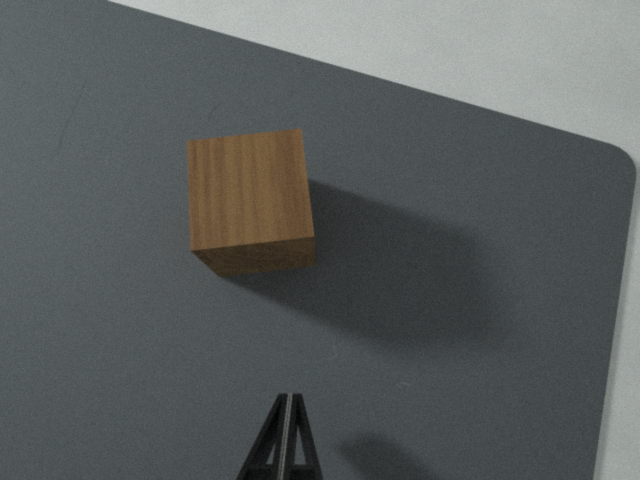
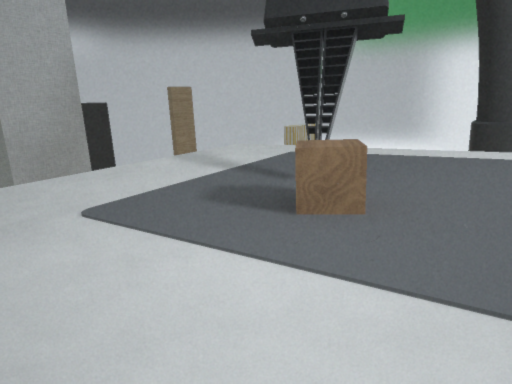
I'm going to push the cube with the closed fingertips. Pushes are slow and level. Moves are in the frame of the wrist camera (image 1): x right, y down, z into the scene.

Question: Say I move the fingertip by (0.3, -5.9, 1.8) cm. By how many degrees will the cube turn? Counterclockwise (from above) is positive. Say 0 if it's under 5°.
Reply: 26

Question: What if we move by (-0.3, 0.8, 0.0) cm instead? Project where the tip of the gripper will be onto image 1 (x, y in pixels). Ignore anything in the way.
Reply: (281, 431)

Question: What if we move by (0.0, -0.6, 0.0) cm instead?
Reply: (290, 389)
